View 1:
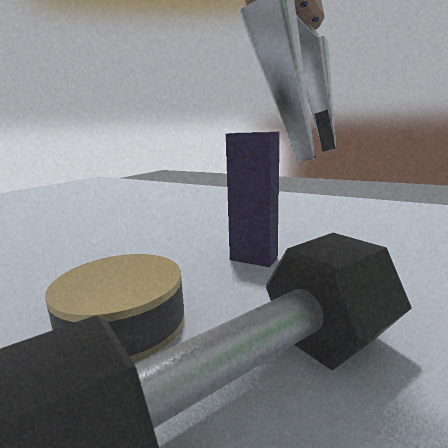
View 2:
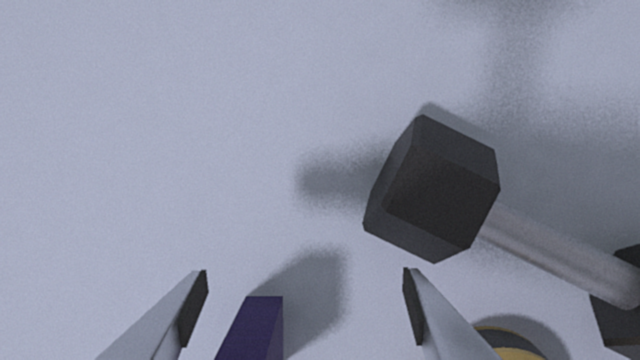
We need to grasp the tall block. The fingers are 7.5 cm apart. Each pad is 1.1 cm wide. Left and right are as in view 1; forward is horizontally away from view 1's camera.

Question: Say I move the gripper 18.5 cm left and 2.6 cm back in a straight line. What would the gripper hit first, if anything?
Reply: The tall block
